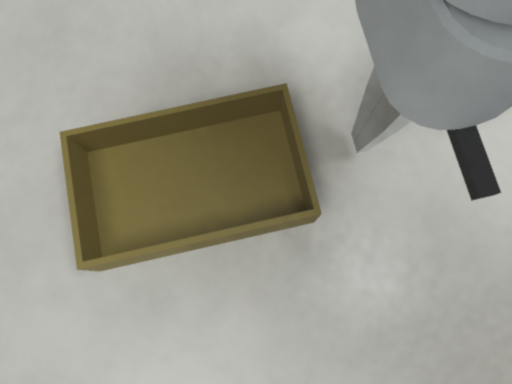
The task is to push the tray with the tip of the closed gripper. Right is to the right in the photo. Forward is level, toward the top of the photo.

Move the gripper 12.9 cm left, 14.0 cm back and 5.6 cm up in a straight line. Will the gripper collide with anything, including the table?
Yes
